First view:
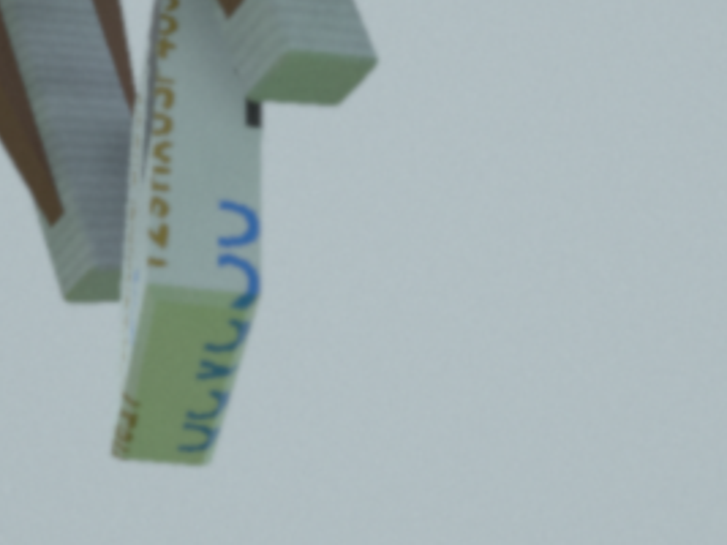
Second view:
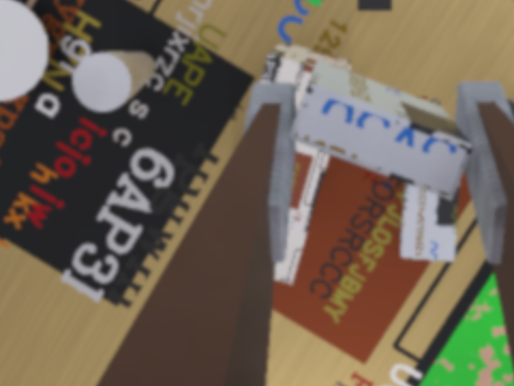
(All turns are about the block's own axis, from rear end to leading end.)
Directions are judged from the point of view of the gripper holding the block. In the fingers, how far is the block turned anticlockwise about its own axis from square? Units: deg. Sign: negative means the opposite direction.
-21
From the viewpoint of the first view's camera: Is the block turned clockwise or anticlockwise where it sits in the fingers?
anticlockwise
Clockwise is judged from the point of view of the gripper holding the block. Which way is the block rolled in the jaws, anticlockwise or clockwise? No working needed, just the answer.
clockwise
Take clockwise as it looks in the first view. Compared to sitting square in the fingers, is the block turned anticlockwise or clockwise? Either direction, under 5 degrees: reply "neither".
anticlockwise
